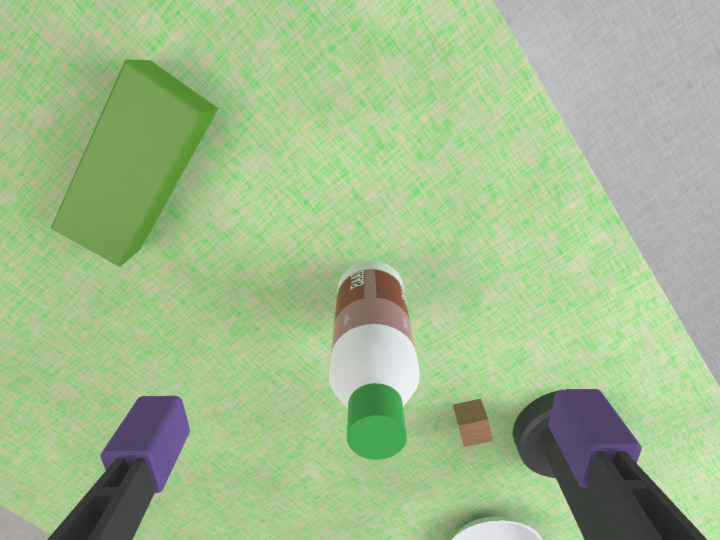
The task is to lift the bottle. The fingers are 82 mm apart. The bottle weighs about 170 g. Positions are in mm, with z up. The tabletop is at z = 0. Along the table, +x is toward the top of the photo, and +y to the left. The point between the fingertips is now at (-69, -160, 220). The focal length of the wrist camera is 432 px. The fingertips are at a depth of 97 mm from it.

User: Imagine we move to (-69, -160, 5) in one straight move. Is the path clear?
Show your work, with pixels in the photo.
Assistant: Path of the gripper's tip: (368, 411) to (363, 180)
Height above the table: 220 mm to 5 mm
Nothing is in the way.
Answer: Yes.
